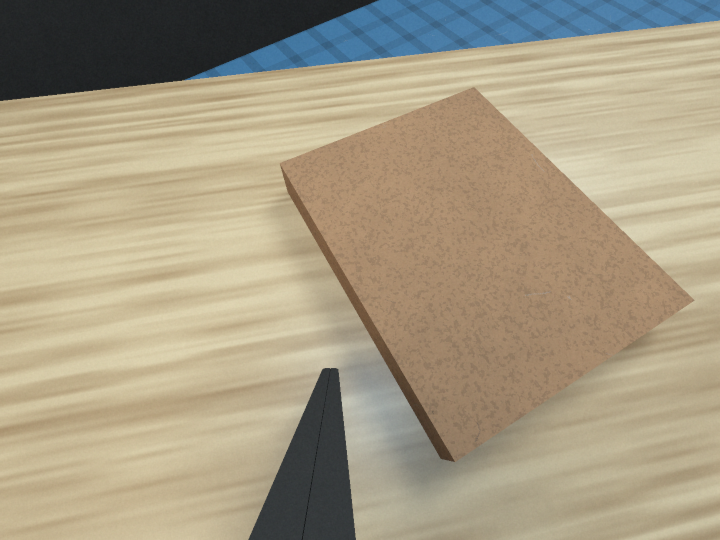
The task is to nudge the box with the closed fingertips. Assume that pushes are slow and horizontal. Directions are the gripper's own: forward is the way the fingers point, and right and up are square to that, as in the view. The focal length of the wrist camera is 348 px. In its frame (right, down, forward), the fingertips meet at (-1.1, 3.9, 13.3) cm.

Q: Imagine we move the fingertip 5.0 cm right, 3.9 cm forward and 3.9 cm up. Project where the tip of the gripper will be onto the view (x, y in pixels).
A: (445, 247)

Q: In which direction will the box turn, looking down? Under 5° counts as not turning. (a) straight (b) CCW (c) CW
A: a

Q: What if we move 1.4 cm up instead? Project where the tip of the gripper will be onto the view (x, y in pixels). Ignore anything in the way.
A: (330, 340)
